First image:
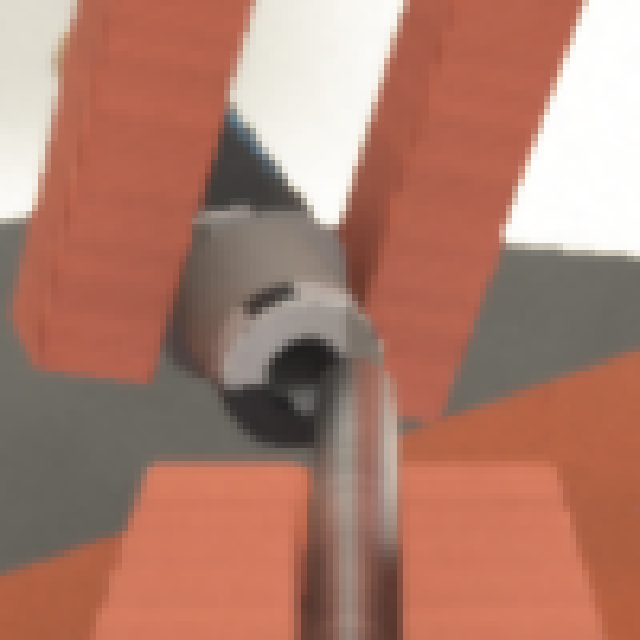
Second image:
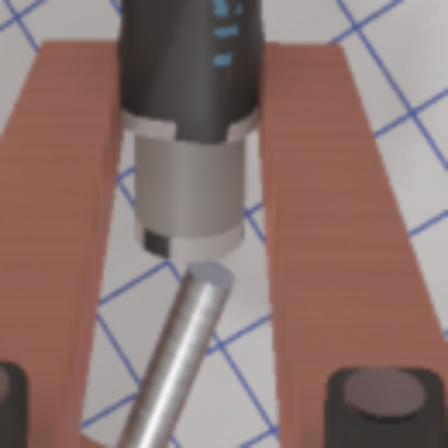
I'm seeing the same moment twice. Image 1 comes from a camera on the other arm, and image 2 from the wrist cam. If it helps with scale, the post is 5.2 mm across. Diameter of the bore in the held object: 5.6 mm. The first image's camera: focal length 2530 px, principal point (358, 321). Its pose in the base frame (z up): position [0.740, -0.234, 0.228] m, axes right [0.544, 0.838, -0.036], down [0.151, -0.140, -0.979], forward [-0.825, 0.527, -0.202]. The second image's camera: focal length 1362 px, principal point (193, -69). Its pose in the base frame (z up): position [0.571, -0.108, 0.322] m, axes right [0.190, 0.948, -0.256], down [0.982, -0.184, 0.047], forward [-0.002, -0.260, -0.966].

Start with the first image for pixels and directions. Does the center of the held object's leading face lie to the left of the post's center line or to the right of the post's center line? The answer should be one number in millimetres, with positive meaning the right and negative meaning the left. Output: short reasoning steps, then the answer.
Leading end at (304, 375), post at (355, 395)
Gap along the axis ≈ 2.8 mm
Pushed straight on, it lands at (303, 389)
Its miss has a component of 52.0 px to the left
Scale that way ≈ 15.42 px/mm
Offset = 52.0 / 15.42 = 3.4 mm
Answer: -3.4
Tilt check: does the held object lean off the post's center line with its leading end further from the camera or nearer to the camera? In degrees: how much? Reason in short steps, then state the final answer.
Leading end at (304, 375)
20 mm back along its center line: (227, 259)
If it were straight, that would be at (311, 284)
The difference has a component of 25.8 px nearer to the camera
At about 13.09 px/mm, that's 25.8 / 13.09 = 2.0 mm
Its back end leans asin(2.0 / 20) = 6° that way, so its leading end points further from the camera
Answer: further, 6°
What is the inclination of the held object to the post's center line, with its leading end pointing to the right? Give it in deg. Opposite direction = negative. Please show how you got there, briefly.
Leading end at (304, 375)
20 mm back along its center line: (227, 259)
If it were straight, that would be at (311, 284)
The difference has a component of 85.4 px to the left
At about 13.69 px/mm, that's 85.4 / 13.69 = 6.2 mm
Its back end leans asin(6.2 / 20) = 18° that way, so its leading end points to the right
Answer: +18
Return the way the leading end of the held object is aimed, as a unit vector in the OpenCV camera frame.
[0.30, 0.40, -0.86]
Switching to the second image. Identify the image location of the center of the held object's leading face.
(189, 236)
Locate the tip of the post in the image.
(211, 272)
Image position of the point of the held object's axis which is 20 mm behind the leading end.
(191, 50)
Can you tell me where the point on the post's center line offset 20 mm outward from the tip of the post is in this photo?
(281, 98)
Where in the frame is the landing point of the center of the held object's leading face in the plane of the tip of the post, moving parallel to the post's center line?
(180, 259)
